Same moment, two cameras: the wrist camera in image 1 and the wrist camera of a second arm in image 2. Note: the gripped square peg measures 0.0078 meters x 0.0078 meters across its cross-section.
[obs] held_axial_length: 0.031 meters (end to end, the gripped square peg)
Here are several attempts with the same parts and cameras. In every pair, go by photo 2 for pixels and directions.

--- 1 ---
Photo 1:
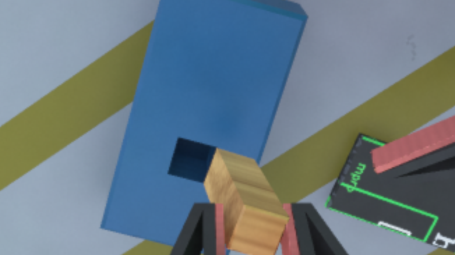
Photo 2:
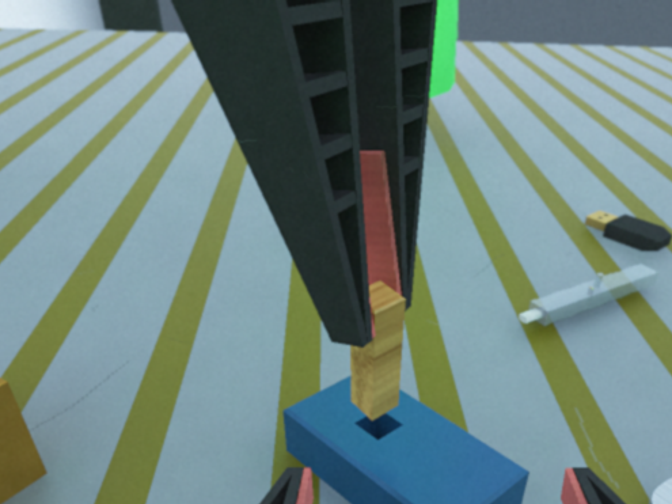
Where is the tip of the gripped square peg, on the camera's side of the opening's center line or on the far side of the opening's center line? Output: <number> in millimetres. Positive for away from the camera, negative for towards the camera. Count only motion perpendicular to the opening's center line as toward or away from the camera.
-7.7
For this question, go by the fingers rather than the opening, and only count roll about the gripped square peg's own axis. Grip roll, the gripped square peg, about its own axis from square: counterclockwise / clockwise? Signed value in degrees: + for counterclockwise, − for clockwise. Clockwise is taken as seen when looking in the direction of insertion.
-20
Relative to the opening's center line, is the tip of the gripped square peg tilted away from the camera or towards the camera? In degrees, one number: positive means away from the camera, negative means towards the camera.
8
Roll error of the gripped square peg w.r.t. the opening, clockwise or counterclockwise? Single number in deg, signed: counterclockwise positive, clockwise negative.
-4
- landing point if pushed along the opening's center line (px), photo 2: (373,444)

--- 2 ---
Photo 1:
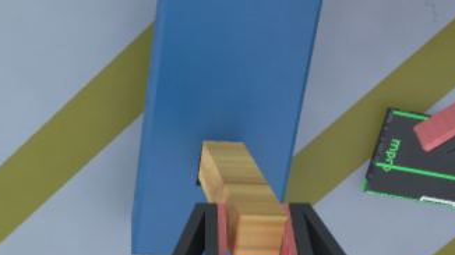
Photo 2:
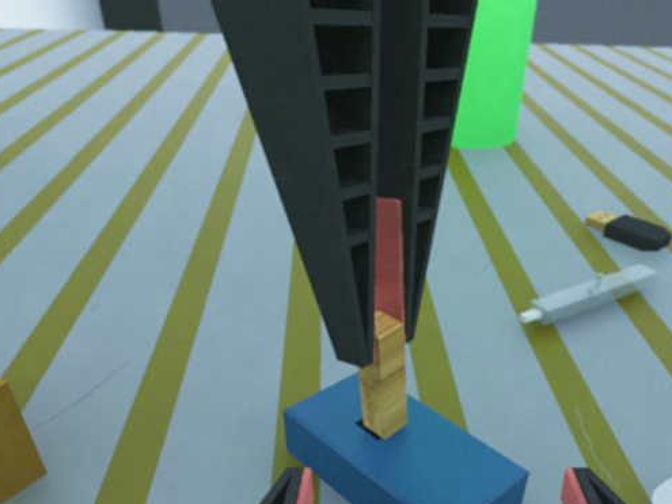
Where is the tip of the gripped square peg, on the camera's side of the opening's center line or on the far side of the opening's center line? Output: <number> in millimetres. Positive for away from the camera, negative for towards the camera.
-1.0
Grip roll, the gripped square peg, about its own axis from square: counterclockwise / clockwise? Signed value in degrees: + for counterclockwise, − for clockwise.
-8
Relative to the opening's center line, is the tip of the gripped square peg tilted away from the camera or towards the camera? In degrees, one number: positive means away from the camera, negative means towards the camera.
4
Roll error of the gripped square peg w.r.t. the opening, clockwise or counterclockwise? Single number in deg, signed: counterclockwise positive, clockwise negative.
1
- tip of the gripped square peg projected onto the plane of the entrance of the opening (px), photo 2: (385,426)

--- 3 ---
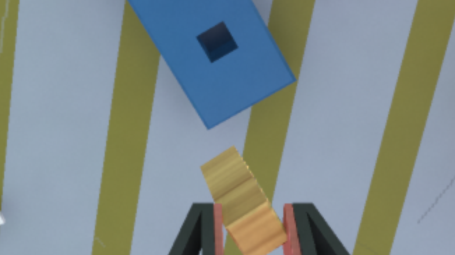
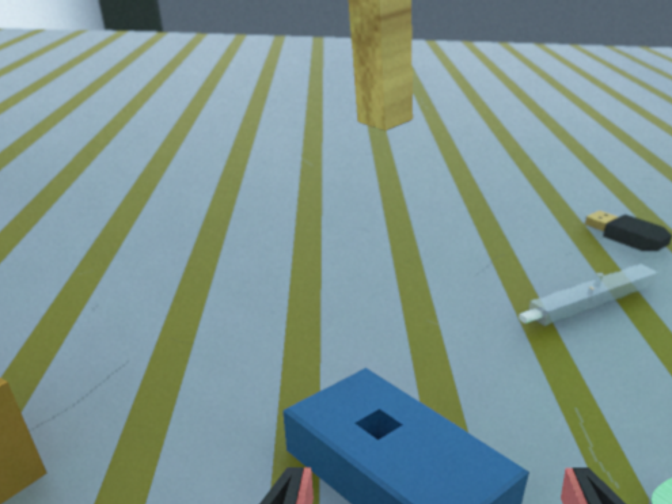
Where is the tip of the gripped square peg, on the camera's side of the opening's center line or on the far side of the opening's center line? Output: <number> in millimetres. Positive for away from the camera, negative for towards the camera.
10.8
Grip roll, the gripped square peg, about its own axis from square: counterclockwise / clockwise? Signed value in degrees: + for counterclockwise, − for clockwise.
32
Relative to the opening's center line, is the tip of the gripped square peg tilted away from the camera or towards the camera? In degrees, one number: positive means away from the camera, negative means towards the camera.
4
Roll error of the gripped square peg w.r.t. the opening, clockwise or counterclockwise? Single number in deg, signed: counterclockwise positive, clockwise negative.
2
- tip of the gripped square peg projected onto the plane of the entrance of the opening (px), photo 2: (377,397)
